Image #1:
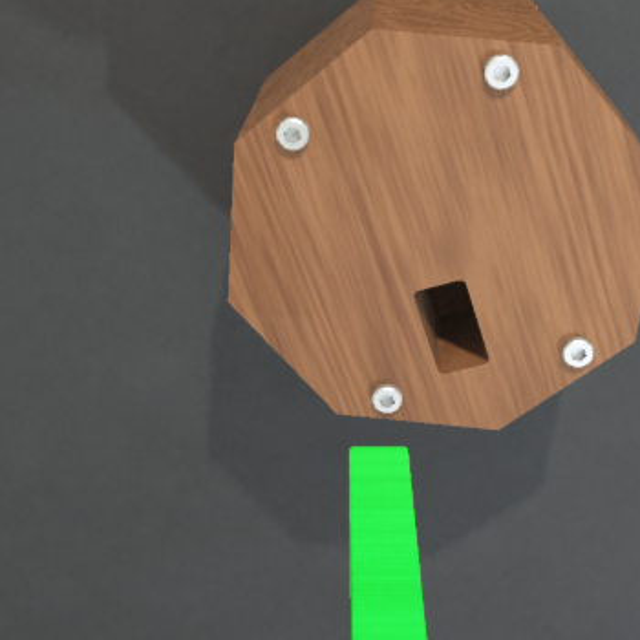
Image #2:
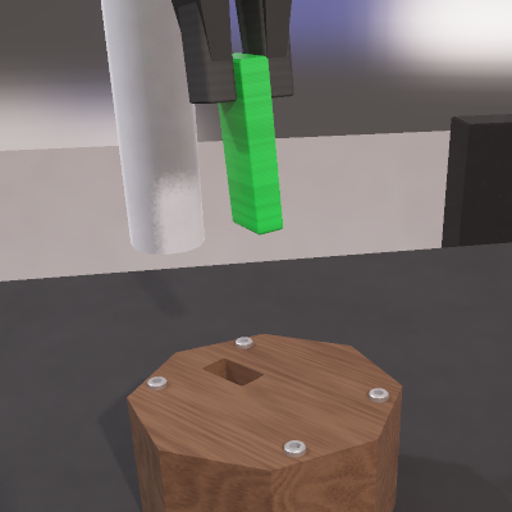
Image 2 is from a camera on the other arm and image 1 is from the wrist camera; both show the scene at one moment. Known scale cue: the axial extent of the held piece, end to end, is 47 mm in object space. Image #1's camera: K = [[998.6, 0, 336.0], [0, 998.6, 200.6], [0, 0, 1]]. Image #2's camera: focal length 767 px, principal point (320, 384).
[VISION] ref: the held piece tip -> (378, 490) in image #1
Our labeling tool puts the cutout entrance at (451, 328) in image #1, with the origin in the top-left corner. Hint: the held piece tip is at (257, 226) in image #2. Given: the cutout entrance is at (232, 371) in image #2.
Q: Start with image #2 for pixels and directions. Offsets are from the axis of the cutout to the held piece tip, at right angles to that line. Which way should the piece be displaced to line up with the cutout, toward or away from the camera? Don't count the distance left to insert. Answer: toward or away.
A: toward
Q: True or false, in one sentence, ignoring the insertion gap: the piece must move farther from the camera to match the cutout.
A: False, it must not move farther from the camera.
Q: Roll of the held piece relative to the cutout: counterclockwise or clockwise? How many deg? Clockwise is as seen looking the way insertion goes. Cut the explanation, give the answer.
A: clockwise, 18°
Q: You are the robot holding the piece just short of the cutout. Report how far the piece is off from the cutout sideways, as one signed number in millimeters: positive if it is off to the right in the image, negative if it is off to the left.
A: +10 mm
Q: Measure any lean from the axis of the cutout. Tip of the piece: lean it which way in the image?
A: Left
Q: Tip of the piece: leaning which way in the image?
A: Right
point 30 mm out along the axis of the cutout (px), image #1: (460, 420)
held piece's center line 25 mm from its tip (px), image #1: (385, 623)
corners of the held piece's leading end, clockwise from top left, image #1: (352, 447), (403, 446), (402, 532), (353, 532)
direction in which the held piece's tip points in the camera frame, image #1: [0.00, -0.40, 0.92]
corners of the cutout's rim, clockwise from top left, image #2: (201, 368), (224, 357), (265, 374), (242, 386)
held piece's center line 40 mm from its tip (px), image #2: (242, 83)
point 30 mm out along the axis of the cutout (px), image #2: (227, 281)
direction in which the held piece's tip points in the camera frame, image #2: [0.07, 0.87, 0.48]
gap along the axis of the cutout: 43 mm
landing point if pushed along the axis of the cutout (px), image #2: (263, 357)
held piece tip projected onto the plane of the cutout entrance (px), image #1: (383, 342)
